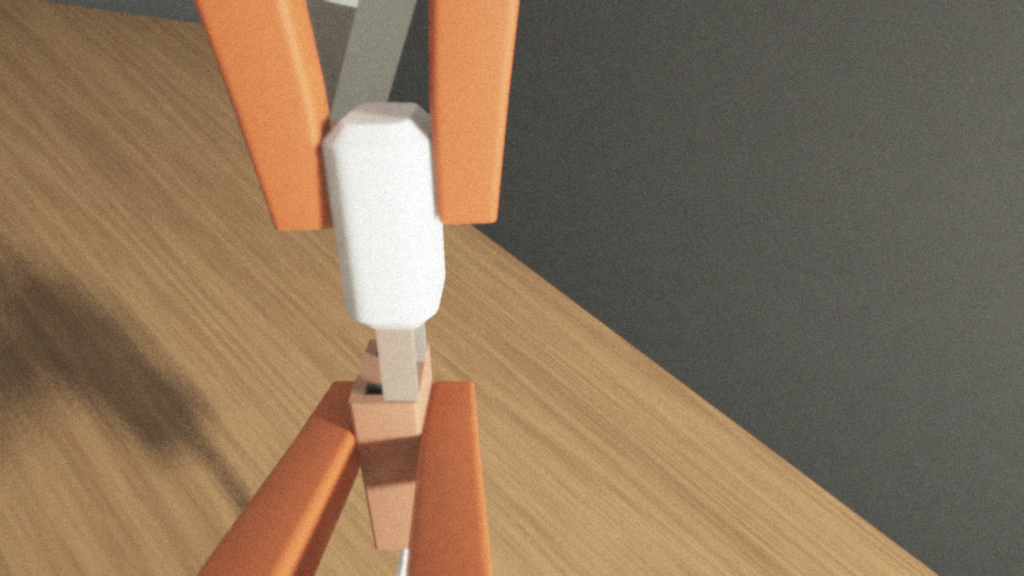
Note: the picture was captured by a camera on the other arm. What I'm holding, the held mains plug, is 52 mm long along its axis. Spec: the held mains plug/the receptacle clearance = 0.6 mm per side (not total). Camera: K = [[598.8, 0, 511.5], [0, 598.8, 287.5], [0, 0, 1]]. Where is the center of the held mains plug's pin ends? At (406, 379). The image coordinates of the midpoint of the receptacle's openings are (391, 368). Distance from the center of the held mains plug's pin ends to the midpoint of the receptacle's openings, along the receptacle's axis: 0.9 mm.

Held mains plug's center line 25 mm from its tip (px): (395, 265)
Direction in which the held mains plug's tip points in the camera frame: [0.00, 0.89, 0.47]
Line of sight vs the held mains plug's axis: 54 degrees
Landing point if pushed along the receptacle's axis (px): (407, 383)
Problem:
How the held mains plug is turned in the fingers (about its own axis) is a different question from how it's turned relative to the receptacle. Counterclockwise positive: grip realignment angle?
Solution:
+5°
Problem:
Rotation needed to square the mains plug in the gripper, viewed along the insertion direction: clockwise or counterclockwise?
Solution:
Counterclockwise
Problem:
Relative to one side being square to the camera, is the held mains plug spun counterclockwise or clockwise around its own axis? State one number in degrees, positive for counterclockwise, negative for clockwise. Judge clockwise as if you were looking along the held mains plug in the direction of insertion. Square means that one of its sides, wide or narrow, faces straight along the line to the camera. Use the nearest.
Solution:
-12
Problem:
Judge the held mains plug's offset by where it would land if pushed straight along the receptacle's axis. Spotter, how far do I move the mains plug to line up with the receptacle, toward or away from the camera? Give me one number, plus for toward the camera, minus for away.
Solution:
-5.3 mm
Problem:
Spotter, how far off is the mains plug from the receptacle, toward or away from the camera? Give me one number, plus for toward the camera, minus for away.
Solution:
+5.3 mm
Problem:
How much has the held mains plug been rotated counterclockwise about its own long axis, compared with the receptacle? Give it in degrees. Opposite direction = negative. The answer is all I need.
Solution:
0
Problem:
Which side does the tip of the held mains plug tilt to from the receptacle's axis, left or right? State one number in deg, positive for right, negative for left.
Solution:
-1
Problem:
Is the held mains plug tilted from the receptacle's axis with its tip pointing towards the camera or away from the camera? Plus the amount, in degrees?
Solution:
3 degrees towards
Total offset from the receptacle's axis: 5.9 mm
